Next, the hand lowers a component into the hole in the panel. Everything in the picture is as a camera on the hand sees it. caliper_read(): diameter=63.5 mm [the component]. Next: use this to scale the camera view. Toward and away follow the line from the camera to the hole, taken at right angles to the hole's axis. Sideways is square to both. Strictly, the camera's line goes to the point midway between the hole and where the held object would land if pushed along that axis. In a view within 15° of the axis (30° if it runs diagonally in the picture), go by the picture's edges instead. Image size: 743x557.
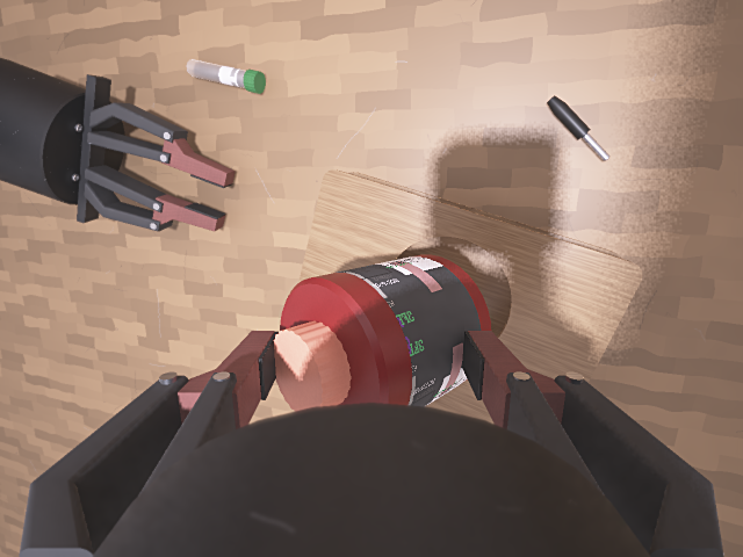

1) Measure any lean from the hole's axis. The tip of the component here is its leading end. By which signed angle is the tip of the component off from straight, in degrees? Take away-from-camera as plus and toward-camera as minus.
-13°

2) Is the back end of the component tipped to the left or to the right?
left

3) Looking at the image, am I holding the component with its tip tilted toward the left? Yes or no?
No
